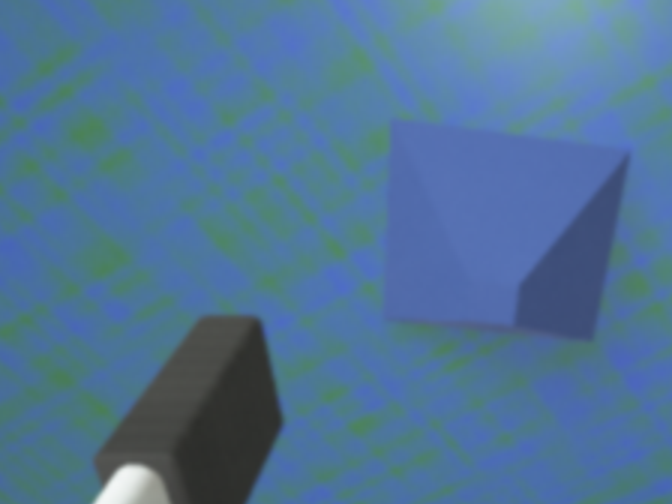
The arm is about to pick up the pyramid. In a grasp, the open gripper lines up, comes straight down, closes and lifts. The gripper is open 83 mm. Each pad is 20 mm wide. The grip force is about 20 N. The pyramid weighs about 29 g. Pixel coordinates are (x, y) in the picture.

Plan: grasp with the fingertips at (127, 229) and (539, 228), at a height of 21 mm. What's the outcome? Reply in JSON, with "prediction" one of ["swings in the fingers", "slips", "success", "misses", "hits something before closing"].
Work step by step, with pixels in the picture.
Way in: a finger hits the pyramid at (540, 259).
Answer: {"prediction": "hits something before closing"}
